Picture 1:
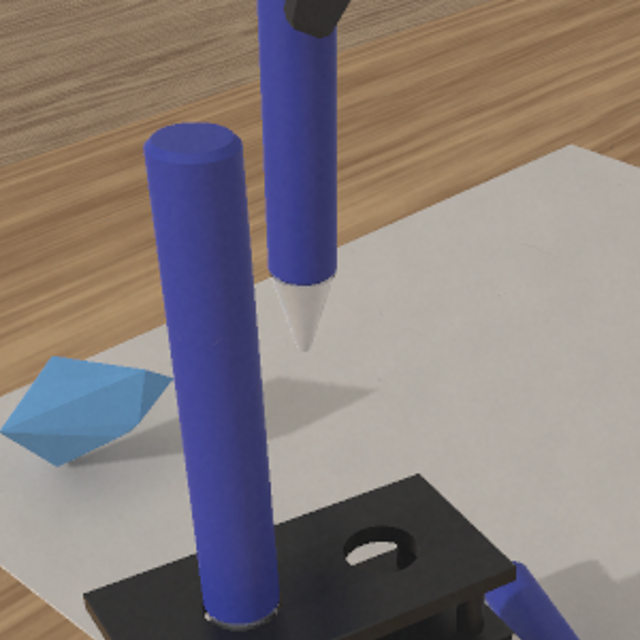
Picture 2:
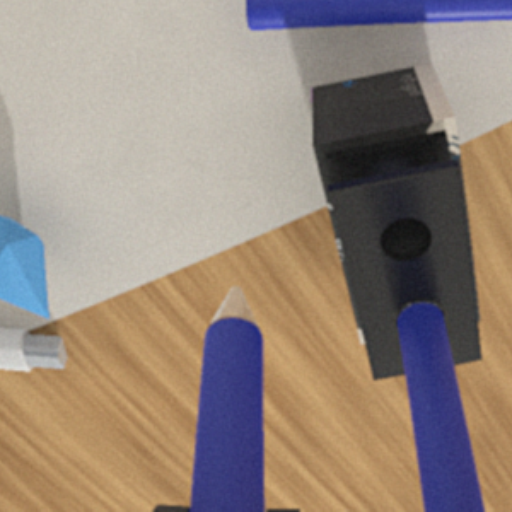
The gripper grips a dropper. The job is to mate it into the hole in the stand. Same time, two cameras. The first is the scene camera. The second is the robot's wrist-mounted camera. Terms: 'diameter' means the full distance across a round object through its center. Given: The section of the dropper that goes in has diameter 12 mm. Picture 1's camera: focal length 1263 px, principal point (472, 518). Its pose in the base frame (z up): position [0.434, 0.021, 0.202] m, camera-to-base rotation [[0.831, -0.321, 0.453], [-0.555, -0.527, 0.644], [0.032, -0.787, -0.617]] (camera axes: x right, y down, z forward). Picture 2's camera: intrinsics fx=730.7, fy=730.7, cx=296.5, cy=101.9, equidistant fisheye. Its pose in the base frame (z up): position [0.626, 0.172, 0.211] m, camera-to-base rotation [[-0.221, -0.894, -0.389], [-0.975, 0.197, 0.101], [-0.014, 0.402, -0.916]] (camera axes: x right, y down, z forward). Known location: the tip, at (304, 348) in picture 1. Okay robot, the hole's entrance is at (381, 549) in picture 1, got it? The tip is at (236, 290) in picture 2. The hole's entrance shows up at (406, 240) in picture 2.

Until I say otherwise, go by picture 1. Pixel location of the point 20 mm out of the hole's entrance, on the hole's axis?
(379, 456)
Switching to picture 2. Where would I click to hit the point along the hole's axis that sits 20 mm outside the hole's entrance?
(415, 289)
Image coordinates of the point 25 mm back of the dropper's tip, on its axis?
(232, 363)
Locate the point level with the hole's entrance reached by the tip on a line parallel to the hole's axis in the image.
(242, 245)
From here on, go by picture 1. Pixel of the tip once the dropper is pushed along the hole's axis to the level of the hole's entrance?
(308, 426)
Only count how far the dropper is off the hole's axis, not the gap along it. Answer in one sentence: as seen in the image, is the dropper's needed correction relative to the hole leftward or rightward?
Its needed correction is rightward.
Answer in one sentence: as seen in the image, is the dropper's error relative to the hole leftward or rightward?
Its error is leftward.
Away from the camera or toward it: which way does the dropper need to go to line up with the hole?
toward
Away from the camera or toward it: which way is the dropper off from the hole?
away
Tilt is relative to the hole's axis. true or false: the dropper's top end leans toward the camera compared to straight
true
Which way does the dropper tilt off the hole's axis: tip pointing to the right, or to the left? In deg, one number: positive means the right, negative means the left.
-2
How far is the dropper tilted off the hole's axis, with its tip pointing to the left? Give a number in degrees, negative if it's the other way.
2
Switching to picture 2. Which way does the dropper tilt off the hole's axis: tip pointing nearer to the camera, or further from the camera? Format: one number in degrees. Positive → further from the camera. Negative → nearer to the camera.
1
